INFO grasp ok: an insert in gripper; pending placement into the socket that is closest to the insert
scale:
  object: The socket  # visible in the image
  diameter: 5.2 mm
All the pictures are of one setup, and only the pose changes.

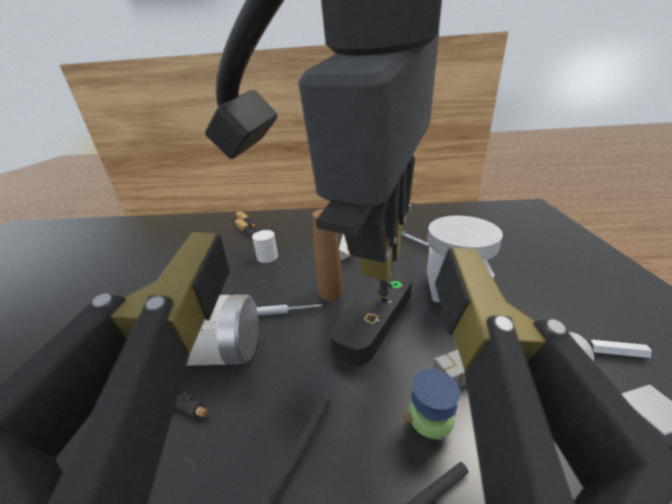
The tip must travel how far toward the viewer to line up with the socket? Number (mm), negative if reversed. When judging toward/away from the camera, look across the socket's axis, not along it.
+1

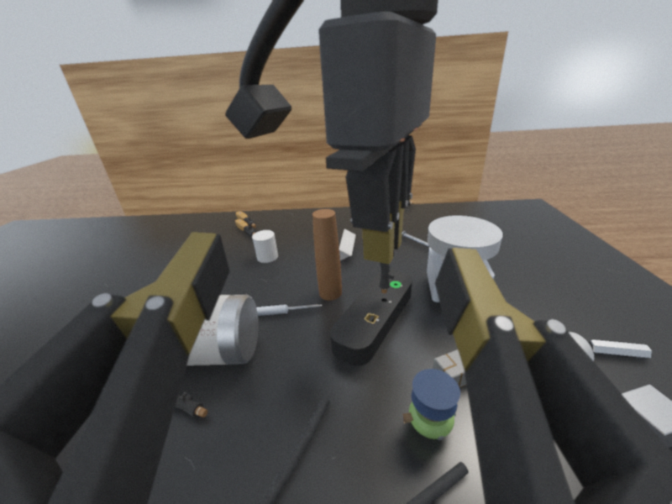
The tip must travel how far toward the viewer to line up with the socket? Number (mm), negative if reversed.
0

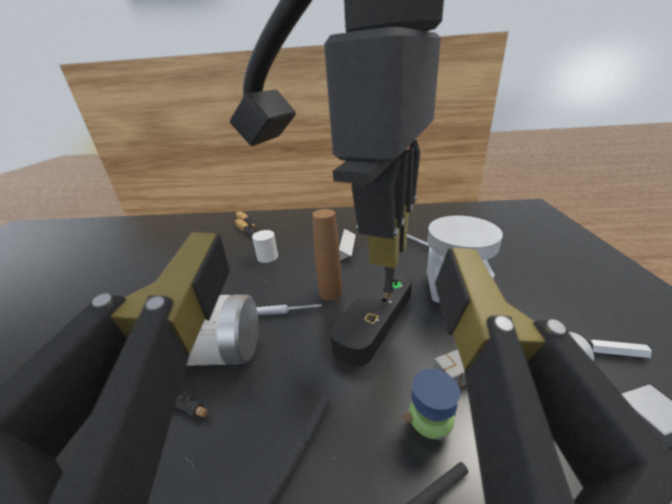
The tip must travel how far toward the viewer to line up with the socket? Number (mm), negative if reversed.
-1

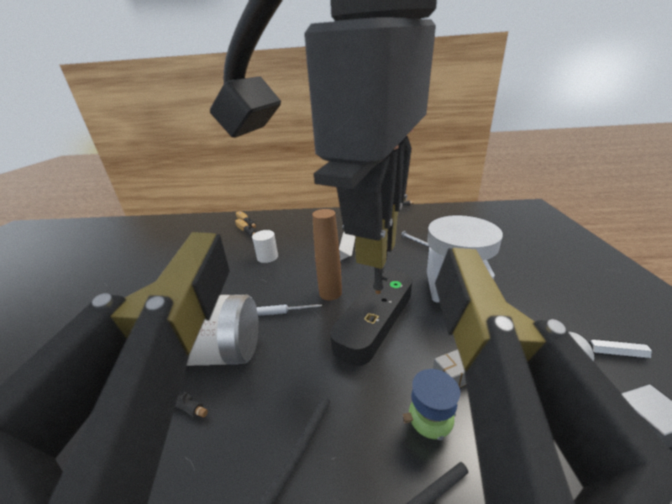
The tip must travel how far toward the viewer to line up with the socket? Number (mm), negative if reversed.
-2

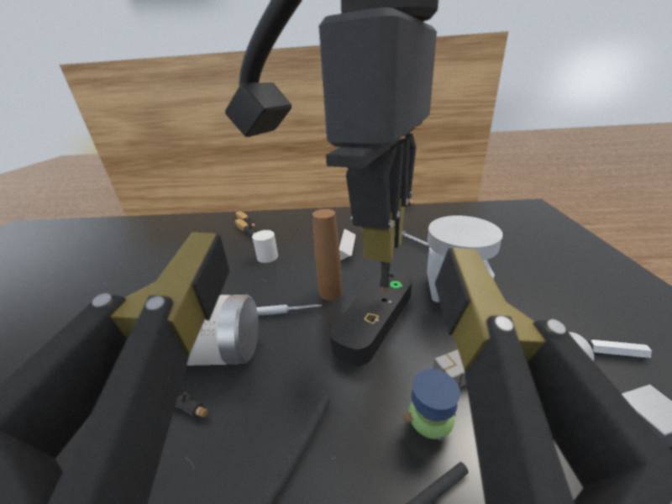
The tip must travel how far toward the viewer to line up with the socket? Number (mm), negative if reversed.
0

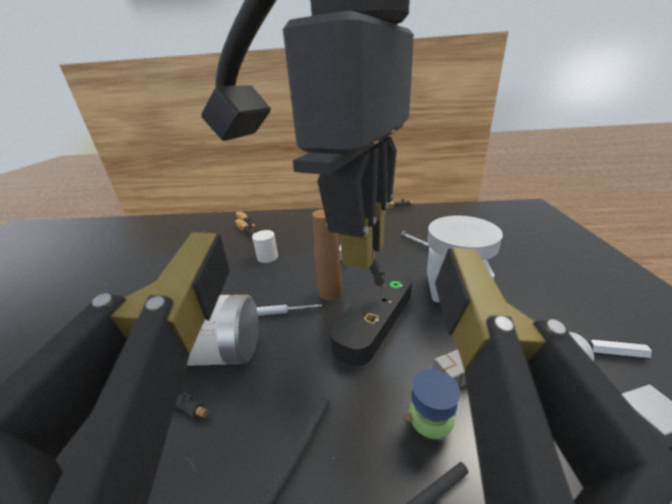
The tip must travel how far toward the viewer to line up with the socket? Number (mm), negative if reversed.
+3

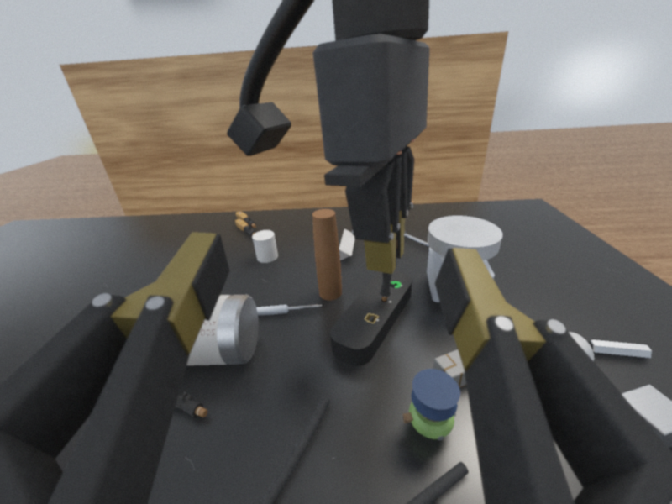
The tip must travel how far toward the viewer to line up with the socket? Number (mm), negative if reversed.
0

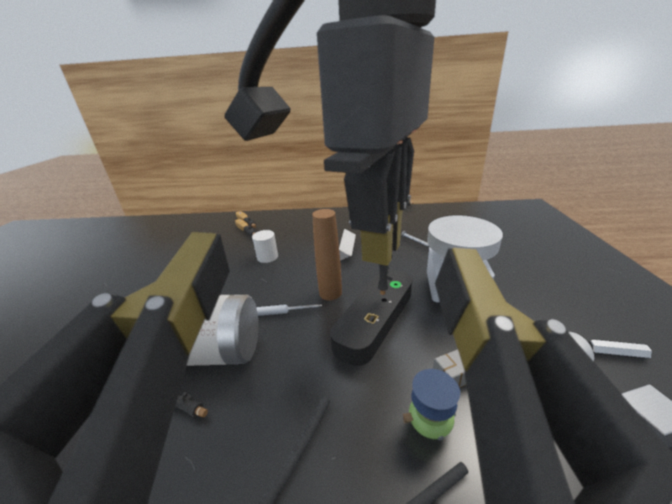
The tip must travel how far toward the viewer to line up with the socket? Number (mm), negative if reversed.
0
